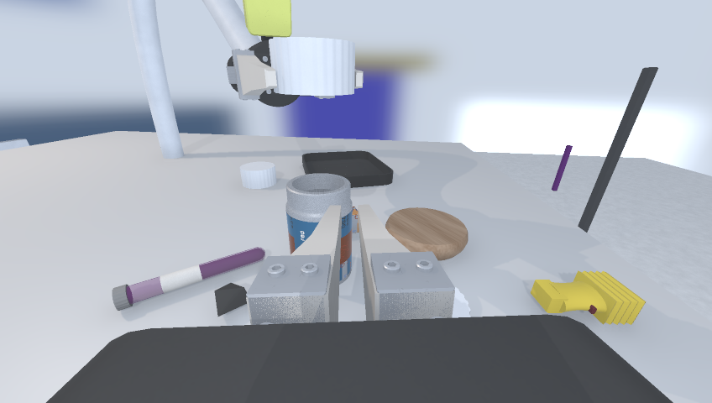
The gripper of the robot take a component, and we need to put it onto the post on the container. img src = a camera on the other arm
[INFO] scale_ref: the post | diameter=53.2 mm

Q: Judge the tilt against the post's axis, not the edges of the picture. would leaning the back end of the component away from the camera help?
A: yes
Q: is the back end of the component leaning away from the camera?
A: no
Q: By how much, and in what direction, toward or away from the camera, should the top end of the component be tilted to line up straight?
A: 2.2° away from the camera
